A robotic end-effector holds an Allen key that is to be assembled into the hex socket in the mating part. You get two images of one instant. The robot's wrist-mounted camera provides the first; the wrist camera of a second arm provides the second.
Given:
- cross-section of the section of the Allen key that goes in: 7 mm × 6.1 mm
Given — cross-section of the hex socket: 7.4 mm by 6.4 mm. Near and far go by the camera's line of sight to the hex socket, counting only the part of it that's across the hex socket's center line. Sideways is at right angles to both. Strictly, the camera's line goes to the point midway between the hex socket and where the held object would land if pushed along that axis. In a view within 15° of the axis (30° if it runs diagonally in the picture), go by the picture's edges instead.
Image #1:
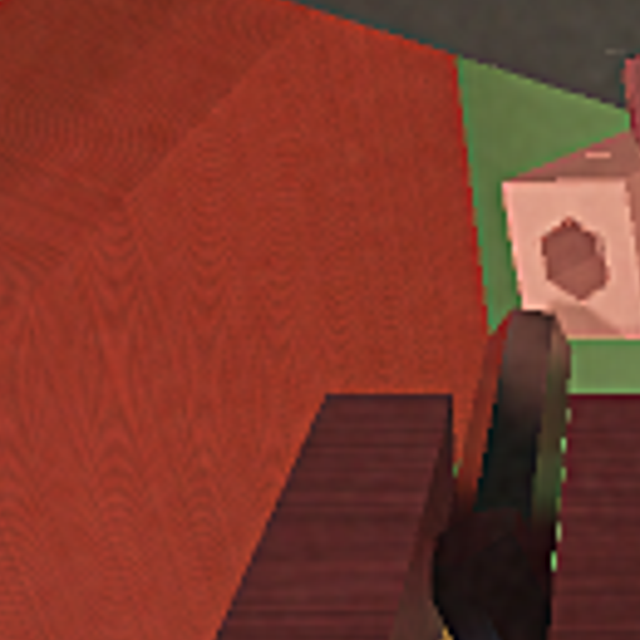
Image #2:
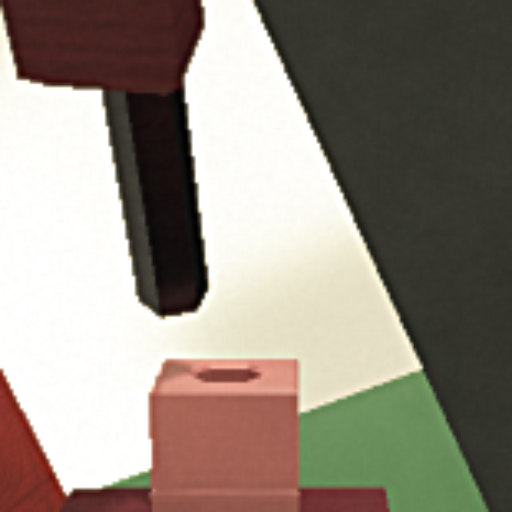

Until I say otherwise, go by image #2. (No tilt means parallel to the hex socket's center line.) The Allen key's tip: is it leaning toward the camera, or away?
away
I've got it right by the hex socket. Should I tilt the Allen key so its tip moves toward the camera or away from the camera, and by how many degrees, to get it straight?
Tip toward the camera, 31.7°
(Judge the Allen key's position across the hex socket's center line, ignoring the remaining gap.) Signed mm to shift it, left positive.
-5 mm
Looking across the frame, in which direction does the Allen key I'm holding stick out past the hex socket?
To the left.
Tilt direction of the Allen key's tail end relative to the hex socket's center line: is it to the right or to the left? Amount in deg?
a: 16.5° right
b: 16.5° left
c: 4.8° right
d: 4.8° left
d
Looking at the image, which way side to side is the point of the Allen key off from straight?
Right
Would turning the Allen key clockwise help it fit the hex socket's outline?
Yes.
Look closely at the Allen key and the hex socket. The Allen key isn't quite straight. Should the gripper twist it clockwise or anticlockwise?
clockwise
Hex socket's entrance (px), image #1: (571, 261)
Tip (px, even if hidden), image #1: (529, 344)
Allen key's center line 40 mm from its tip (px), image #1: (498, 546)
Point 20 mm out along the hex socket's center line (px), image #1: (427, 333)
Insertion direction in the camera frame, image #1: [0.54, -0.23, 0.81]
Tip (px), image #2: (174, 297)
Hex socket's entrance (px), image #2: (227, 372)
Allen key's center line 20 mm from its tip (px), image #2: (148, 120)
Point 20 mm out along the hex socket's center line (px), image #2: (224, 161)
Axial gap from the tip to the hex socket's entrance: 7 mm
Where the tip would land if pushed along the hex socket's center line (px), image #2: (175, 371)
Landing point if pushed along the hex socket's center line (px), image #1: (578, 317)
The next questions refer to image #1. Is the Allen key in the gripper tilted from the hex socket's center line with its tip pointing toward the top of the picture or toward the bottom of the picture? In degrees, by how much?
Up, 13.8°
